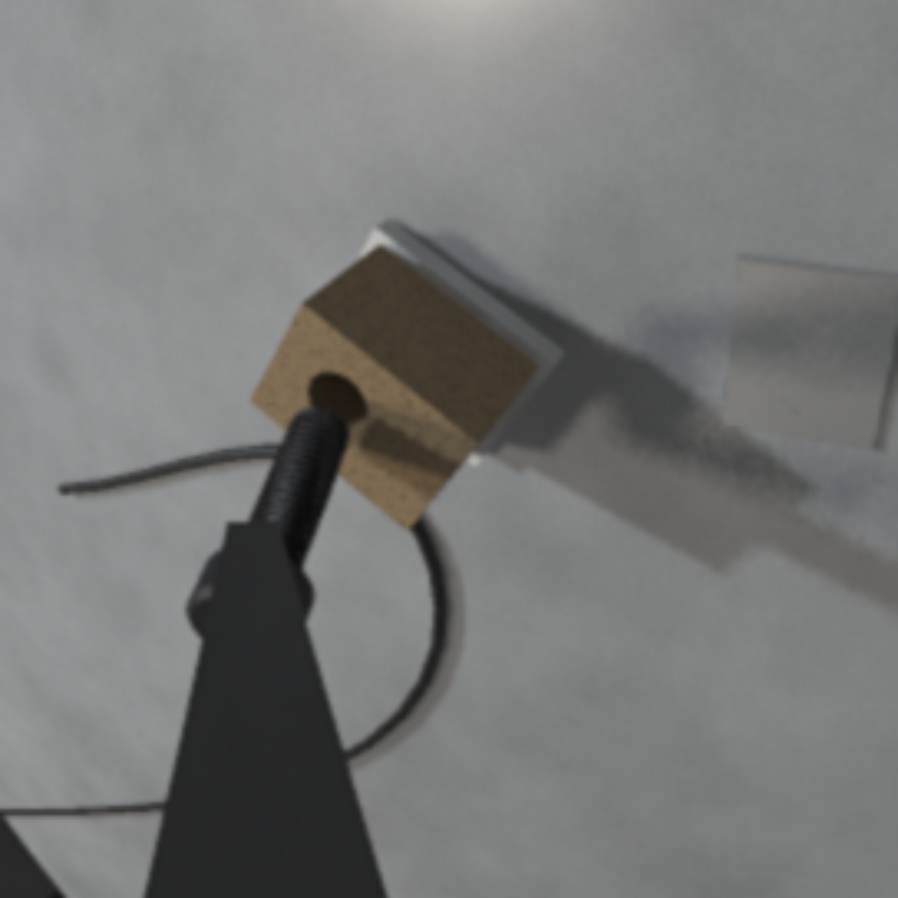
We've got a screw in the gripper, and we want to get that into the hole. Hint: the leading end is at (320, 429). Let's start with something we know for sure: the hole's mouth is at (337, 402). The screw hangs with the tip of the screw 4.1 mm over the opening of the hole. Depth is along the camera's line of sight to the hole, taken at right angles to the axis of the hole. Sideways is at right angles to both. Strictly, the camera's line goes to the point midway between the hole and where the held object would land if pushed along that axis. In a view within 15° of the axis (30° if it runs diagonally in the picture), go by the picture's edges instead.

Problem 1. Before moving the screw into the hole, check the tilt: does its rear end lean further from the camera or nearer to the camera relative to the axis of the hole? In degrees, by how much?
7.7 degrees nearer
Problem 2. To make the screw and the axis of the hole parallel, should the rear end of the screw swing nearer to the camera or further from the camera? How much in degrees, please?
7.7 degrees further
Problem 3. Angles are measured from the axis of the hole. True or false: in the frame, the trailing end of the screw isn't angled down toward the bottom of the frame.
False
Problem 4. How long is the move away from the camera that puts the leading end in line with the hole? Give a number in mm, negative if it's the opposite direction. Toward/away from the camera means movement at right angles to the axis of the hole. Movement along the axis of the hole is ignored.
-3
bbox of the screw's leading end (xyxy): [291, 405, 350, 452]
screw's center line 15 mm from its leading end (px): (295, 493)
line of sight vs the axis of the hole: 45.4 degrees
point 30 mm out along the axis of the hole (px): (222, 504)
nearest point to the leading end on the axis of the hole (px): (323, 415)
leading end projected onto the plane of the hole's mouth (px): (334, 416)
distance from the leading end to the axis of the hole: 3 mm
